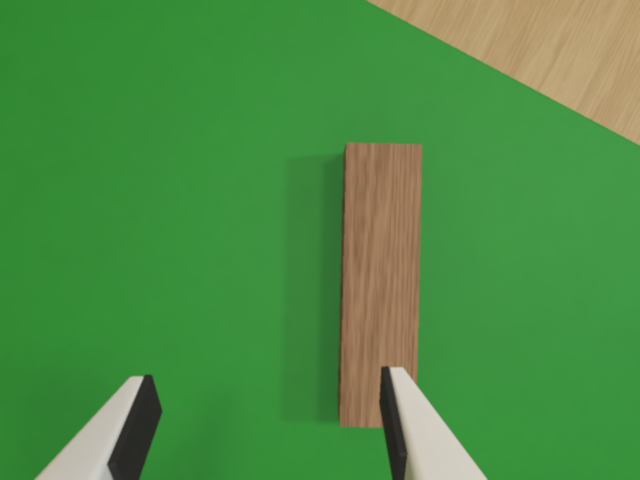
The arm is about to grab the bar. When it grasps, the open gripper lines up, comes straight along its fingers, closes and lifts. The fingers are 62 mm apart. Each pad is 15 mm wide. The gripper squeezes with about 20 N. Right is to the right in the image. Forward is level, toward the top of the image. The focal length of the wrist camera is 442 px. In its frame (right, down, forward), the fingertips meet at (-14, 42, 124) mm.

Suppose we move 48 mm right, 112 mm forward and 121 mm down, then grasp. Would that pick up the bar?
No

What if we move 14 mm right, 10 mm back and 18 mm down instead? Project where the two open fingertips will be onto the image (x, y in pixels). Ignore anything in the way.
(222, 405) and (416, 398)

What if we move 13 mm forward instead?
(158, 345) and (379, 337)

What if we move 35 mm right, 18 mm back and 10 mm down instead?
(286, 441) and (491, 434)
